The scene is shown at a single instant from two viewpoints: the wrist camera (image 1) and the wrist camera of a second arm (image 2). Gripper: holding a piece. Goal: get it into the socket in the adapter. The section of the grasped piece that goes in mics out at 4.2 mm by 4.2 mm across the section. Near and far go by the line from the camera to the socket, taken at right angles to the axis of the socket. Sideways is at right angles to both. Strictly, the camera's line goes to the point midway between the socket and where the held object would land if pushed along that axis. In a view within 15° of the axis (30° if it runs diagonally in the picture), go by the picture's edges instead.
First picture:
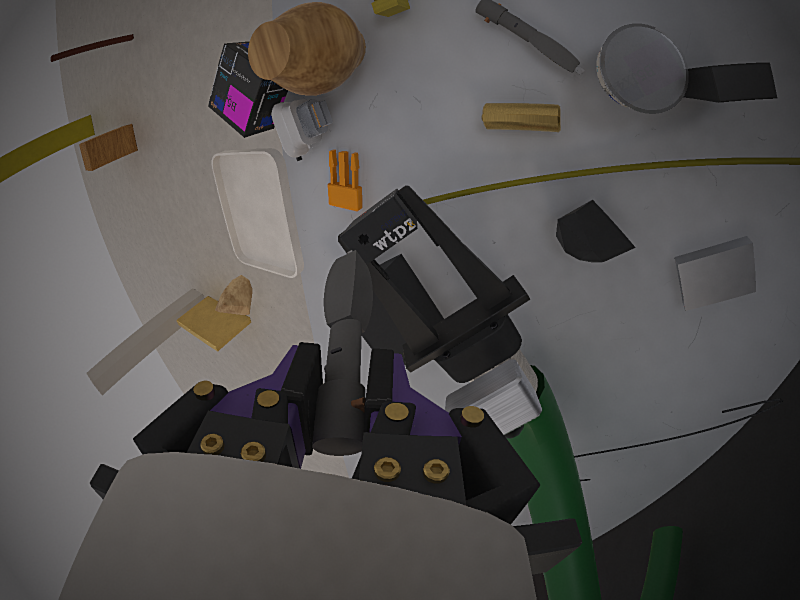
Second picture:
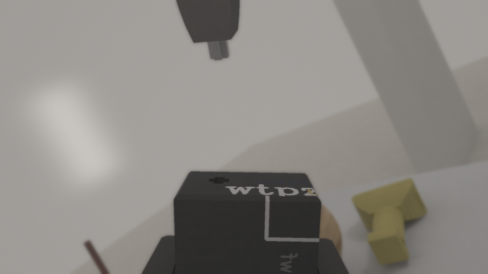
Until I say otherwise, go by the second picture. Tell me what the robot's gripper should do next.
Tilt the piece's rear end 9 degrees right and 18 degrees away from the camera, pivoting on its tip. Twist it 10 degrees counterclockwise, as seen from its rear end. Shift the piece 1.1 mm towards the camera. Then slide it straight in.
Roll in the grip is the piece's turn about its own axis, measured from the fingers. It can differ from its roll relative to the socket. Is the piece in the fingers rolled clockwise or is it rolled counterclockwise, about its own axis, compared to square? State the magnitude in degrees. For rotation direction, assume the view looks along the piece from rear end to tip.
31 degrees counterclockwise
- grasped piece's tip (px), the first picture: (352, 254)
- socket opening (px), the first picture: (363, 239)
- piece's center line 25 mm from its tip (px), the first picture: (348, 300)
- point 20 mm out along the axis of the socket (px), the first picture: (357, 251)
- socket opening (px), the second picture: (219, 180)
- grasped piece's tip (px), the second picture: (220, 57)
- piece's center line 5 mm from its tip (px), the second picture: (216, 35)
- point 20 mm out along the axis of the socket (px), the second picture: (219, 97)
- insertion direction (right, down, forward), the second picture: [-0.01, 0.98, 0.21]
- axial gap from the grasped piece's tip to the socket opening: 28.9 mm
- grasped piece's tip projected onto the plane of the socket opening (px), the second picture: (220, 178)
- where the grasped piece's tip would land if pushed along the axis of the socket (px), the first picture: (362, 237)
